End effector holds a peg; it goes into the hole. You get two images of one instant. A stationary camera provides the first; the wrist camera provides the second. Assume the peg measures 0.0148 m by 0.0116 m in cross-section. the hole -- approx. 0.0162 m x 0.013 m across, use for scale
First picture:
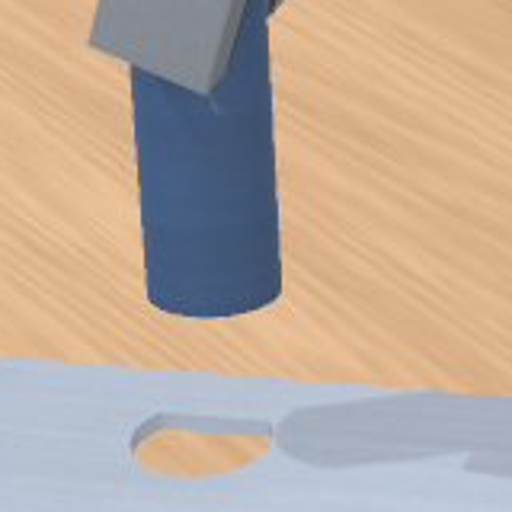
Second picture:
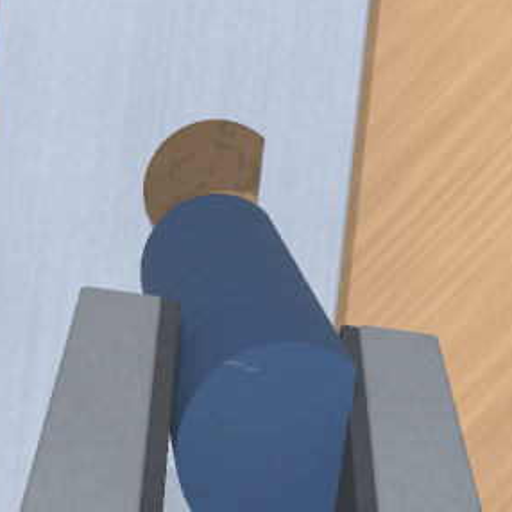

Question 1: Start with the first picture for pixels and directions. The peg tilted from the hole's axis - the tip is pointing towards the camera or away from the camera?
towards

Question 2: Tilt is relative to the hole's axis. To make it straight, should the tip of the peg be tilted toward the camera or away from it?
The tip should be tilted 4° away from the camera.

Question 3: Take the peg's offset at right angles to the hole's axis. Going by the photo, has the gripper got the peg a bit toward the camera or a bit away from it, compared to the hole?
A bit toward the camera, 1.3 mm.

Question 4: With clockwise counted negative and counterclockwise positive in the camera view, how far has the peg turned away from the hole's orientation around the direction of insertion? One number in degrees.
-2°

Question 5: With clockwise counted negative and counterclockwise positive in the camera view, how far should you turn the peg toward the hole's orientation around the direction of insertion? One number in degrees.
+2°

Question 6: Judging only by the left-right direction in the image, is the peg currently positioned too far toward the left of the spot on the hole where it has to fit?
No

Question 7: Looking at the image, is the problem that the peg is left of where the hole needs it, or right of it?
It's right of it.

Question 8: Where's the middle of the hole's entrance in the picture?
(201, 438)

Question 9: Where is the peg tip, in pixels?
(214, 290)

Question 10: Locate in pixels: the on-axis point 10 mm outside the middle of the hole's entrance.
(193, 362)

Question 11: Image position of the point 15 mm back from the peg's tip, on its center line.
(206, 162)

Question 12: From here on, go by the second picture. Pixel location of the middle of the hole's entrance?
(215, 191)

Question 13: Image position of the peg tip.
(215, 269)

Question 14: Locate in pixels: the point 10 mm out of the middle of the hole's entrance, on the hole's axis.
(217, 212)

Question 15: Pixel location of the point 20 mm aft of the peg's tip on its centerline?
(241, 336)

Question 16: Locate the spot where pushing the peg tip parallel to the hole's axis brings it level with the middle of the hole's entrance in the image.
(211, 221)

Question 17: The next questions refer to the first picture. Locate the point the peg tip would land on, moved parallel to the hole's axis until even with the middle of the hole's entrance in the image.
(229, 441)

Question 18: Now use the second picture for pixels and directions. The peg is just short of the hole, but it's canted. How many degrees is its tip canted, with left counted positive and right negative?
+5°

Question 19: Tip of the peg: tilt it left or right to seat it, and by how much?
Right by 5°
